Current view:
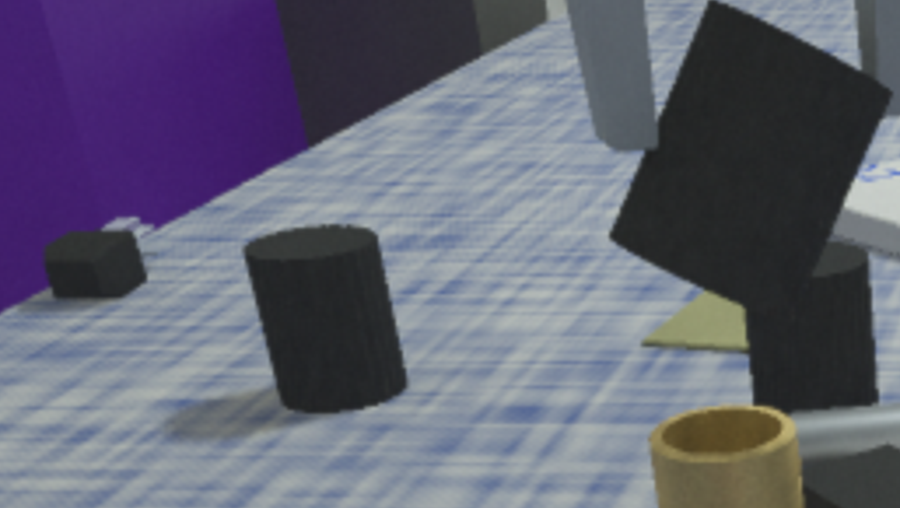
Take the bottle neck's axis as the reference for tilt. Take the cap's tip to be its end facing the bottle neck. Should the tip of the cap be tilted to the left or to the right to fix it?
The tip should be tilted to the right.

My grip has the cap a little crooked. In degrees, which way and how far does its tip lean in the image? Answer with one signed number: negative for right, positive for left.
30°

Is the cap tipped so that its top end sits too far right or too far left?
right

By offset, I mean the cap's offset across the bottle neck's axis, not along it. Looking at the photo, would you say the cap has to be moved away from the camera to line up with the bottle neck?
No

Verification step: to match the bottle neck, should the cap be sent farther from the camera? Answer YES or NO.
NO

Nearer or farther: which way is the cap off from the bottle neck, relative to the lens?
Farther

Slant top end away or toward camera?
toward

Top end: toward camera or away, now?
away
